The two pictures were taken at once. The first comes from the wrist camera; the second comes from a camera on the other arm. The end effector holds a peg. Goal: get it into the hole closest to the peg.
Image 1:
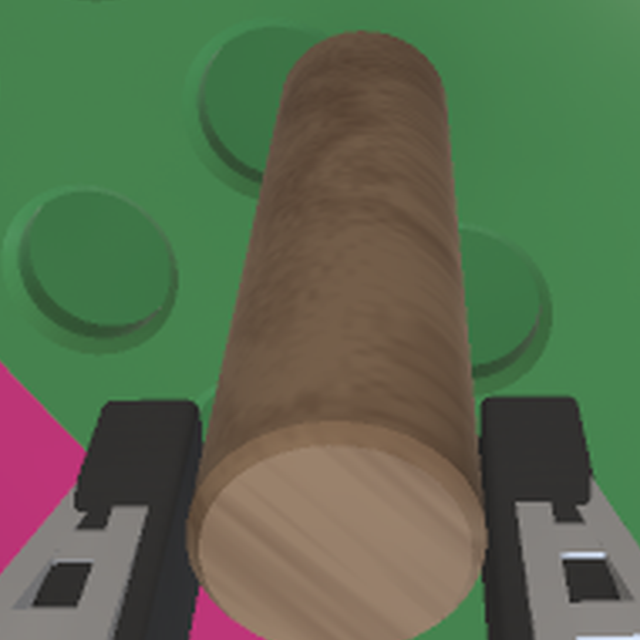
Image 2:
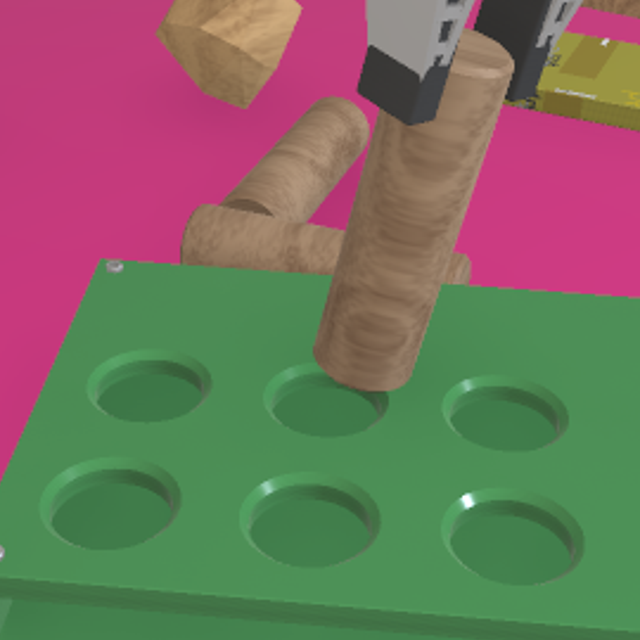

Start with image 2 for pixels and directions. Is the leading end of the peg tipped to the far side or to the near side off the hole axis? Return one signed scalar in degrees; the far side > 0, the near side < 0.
1
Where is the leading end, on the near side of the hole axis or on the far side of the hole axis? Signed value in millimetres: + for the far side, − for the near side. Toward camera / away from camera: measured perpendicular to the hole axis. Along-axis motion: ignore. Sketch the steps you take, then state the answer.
Image 2: leading end at [361, 363], hole at [326, 398]
Image 1: leading end at [364, 104], hole at [275, 111]
Let g be the gap along the axis, d the offset away from image 2's camera, and s the offset to the right in image 2
s ≈ 8.4 mm
In image 2 it looks 9.3 mm out along the axis: 0.8 g + 0.6 d - 0.01 s = 9.3
In image 1 it looks -9.2 mm out along the axis: 0.38 g - 0.91 d + 0.16 s = -9.2
Solving: g = 2.3 mm, d = 12.6 mm
Answer: 12.6
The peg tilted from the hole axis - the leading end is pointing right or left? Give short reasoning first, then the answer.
Leading end at [361, 363]
50 mm back along its center line: [412, 195]
If it were straight, that would be at [372, 189]
The difference has a component of 40.6 px right
At about 4.26 px/mm, that's 40.6 / 4.26 = 9.5 mm
Its rear end leans asin(9.5 / 50) = 11° that way, so its leading end points left
Answer: left
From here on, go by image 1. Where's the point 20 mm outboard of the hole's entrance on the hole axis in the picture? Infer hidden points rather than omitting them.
[244, 154]
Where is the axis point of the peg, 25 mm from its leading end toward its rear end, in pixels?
[359, 183]
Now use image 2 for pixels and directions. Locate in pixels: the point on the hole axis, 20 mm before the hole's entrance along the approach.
[329, 331]
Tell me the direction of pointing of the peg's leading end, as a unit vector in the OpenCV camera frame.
[-0.22, 0.80, 0.56]
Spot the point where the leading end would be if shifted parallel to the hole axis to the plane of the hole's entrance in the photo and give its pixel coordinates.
[360, 370]
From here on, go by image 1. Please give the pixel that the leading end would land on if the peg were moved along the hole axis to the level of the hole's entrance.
[366, 99]
